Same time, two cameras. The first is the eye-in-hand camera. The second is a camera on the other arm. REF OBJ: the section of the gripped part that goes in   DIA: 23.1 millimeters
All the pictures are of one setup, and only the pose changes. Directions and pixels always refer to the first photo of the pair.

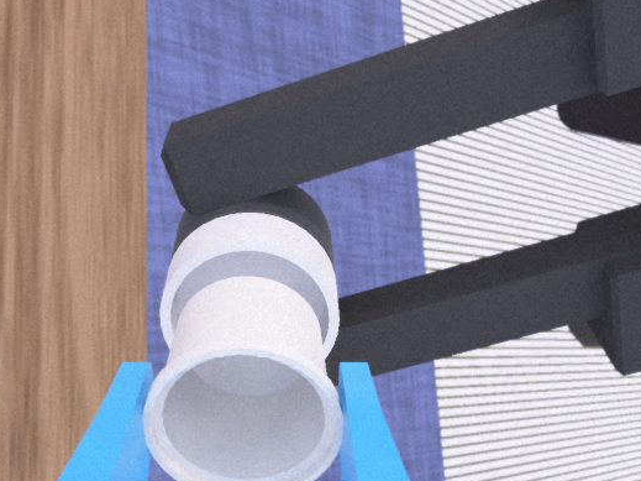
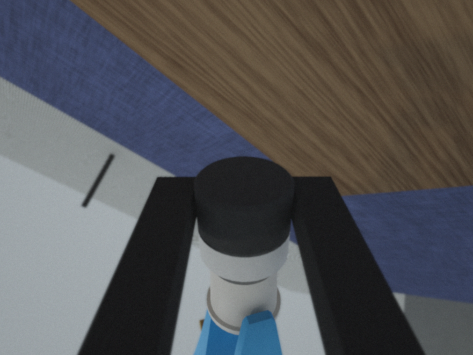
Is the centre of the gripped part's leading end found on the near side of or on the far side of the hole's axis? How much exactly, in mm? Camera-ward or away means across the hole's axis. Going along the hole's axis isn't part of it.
0.0 mm
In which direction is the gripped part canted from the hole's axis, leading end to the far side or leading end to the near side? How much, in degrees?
0°
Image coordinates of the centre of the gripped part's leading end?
(248, 339)
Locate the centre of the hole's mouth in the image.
(249, 321)
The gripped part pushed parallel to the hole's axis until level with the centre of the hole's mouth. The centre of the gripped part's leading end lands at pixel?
(249, 321)
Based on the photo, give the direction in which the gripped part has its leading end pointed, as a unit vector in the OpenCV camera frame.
[0.00, -0.63, 0.78]
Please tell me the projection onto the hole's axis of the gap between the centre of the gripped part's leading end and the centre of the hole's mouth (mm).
5.2 mm

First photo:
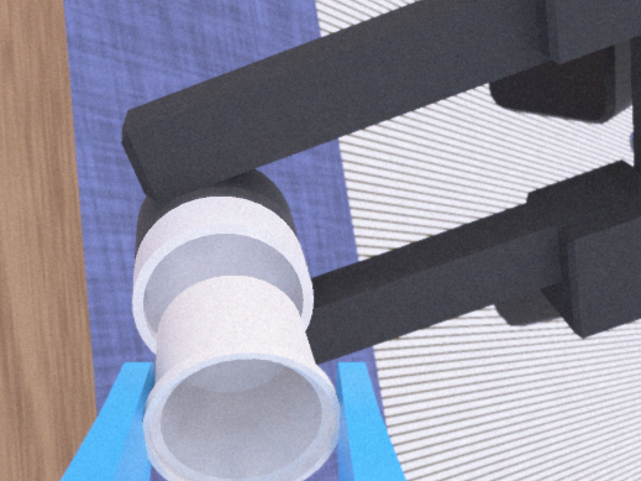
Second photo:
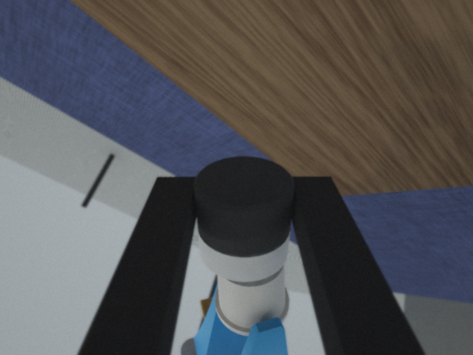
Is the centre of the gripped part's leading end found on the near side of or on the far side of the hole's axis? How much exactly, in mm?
far side, 2.2 mm
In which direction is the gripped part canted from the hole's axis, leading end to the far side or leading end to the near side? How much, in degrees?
near side, 2°
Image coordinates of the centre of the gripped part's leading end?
(230, 337)
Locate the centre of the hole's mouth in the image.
(224, 306)
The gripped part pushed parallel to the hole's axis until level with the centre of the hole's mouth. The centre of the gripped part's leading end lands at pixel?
(228, 317)
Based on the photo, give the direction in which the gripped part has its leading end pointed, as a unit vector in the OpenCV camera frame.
[-0.13, -0.65, 0.75]
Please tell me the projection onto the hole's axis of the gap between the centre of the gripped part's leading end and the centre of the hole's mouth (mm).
6.0 mm

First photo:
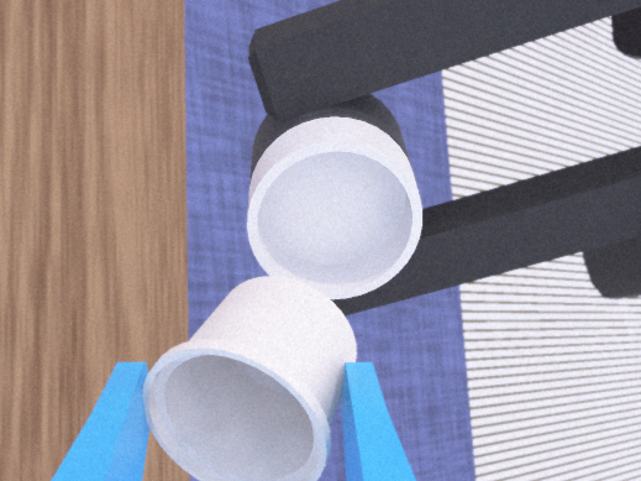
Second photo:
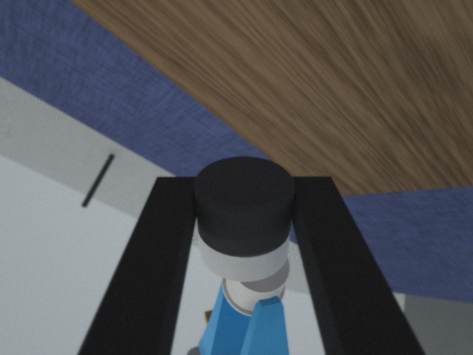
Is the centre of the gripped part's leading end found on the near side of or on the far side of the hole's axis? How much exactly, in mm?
far side, 9.2 mm
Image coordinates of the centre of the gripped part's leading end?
(286, 339)
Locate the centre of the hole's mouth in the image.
(334, 226)
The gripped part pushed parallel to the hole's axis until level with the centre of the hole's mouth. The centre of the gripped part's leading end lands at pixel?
(285, 275)
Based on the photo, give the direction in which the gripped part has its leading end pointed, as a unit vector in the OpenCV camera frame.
[0.35, -0.62, 0.70]
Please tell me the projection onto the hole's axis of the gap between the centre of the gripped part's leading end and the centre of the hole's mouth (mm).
18.9 mm

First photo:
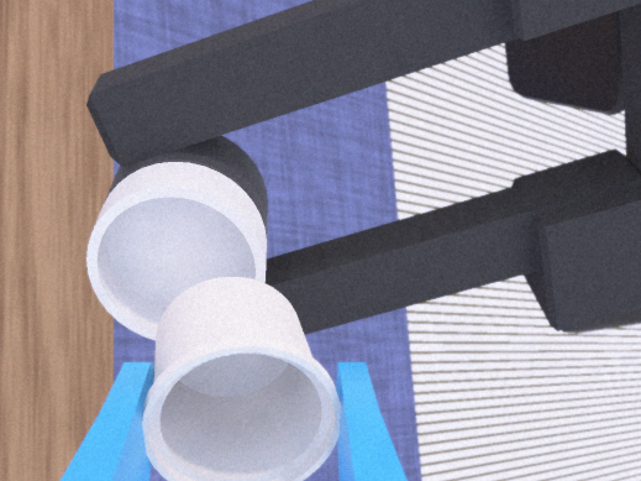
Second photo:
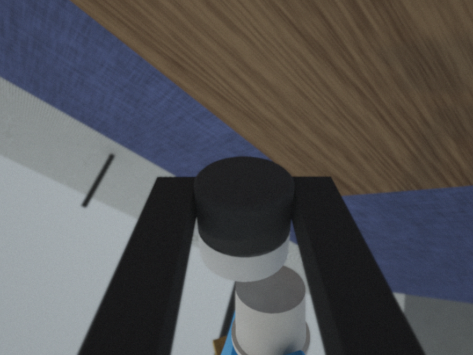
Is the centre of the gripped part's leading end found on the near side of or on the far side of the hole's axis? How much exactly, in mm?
far side, 4.4 mm
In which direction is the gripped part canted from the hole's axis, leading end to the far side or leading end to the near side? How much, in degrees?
far side, 2°
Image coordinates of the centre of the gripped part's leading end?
(229, 340)
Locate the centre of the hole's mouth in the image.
(176, 271)
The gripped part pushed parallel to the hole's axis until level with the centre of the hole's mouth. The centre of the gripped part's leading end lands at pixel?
(232, 303)
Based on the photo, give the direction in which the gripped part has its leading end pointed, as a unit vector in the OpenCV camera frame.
[-0.14, -0.61, 0.78]
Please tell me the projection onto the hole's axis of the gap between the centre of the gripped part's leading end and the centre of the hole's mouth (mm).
11.1 mm

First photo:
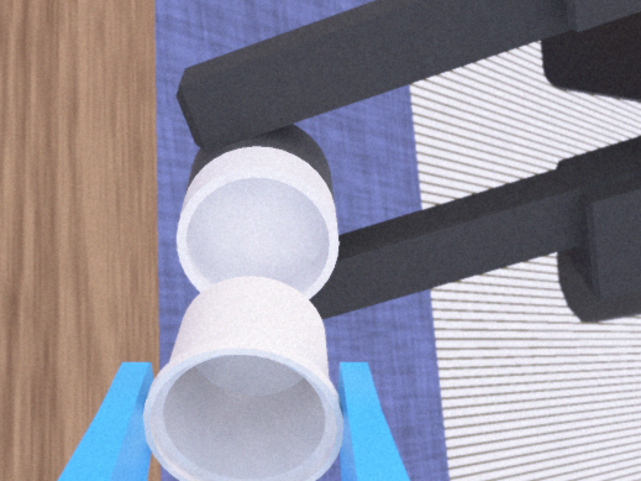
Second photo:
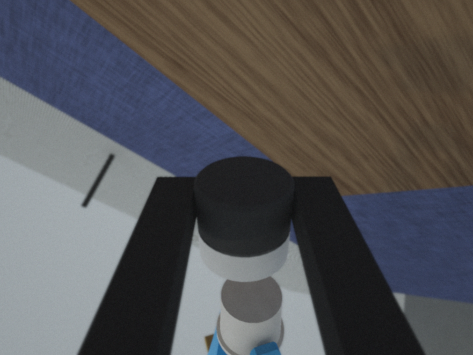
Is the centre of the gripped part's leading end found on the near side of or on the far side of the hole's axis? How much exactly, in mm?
far side, 3.2 mm
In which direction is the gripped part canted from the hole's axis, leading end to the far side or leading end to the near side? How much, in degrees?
0°
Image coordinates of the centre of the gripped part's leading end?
(253, 339)
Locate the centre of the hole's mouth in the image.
(257, 246)
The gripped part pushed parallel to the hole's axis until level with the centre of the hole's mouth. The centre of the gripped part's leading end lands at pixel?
(257, 262)
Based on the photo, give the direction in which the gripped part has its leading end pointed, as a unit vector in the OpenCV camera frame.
[0.03, -0.62, 0.78]
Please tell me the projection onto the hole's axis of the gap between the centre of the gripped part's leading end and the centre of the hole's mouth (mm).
25.3 mm
